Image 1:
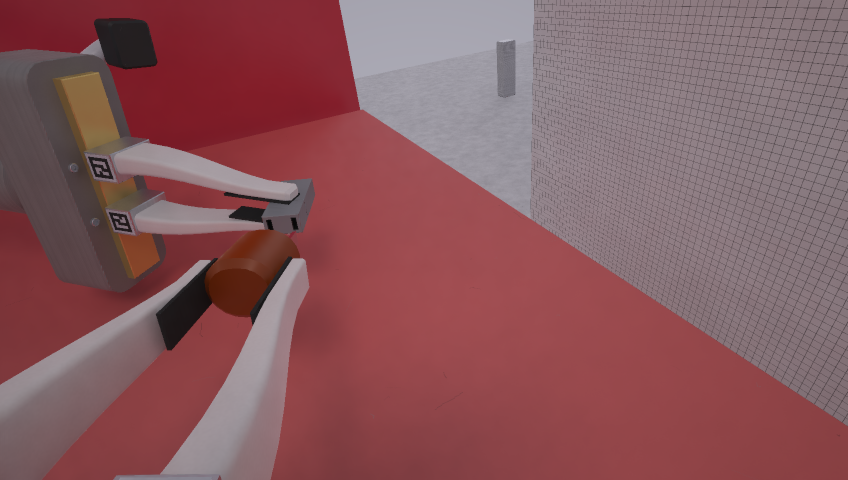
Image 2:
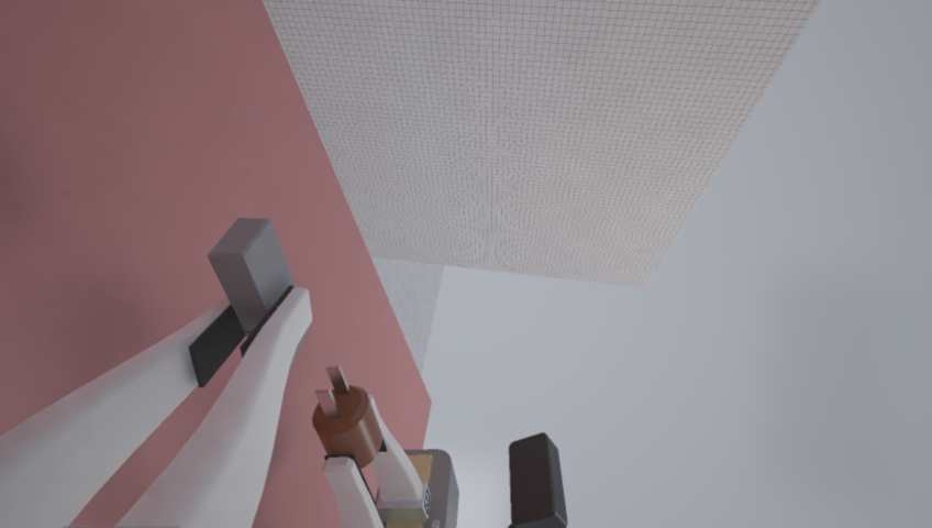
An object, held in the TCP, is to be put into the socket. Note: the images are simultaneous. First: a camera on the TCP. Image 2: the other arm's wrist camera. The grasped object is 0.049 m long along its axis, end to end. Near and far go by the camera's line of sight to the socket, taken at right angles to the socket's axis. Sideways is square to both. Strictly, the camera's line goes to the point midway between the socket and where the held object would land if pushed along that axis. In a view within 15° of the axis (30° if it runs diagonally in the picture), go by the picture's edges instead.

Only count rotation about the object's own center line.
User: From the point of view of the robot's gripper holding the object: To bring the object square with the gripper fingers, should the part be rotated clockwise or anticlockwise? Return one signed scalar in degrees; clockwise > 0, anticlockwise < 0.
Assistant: 3
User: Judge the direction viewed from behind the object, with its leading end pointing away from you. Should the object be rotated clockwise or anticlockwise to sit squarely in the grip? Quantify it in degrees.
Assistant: Clockwise, 3 deg
